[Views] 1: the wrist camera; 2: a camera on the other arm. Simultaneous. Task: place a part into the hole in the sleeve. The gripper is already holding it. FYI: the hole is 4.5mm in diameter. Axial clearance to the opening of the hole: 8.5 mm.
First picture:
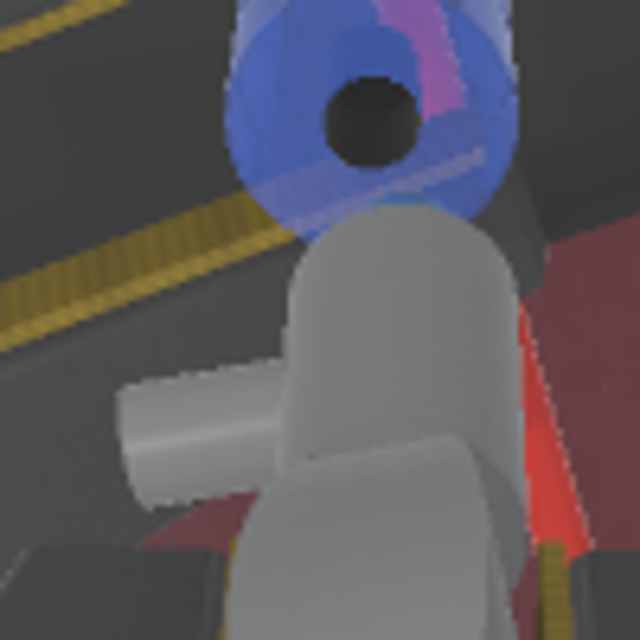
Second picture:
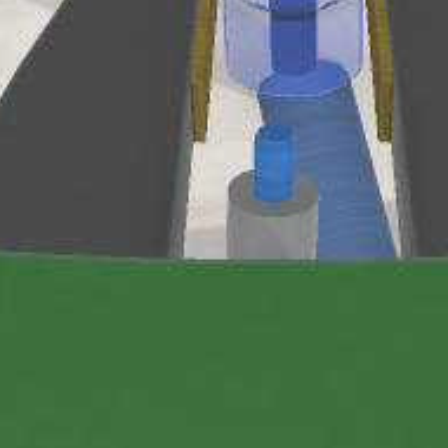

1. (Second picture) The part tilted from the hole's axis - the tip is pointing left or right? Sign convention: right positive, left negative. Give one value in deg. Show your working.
Tip at [275, 132]
10 mm back along its center line: [272, 212]
If it were straight, that would be at [278, 211]
The difference has a component of 5.7 px left
At about 9.61 px/mm, that's 5.7 / 9.61 = 0.6 mm
Its back end leans asin(0.6 / 10) = 3° that way, so its tip points right
So: +3

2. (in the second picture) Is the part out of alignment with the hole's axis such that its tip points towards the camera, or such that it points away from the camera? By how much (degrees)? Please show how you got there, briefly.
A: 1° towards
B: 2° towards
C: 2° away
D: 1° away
Tip at [275, 132]
10 mm back along its center line: [272, 212]
If it were straight, that would be at [278, 211]
The difference has a component of 1.7 px towards the camera
At about 5.56 px/mm, that's 1.7 / 5.56 = 0.3 mm
Its back end leans asin(0.3 / 10) = 2° that way, so its tip points away from the camera
So: C
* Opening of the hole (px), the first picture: [371, 123]
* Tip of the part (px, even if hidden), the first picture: [404, 228]
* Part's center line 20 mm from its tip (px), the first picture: [400, 462]
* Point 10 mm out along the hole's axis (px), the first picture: [370, 206]
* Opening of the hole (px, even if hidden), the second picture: [294, 64]
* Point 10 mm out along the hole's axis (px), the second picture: [296, 149]
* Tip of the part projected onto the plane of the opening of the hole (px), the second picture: [273, 60]
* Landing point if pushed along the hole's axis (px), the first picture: [403, 157]
